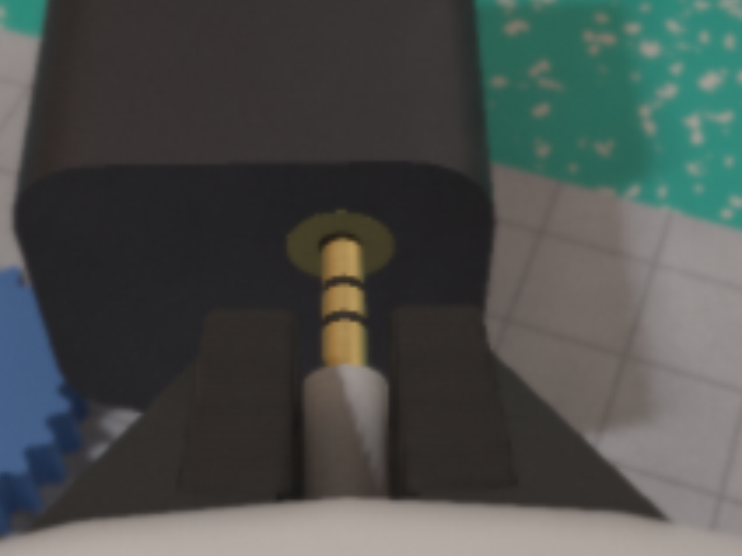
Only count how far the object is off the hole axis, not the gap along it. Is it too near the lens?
Yes
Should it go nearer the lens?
No
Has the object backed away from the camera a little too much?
No
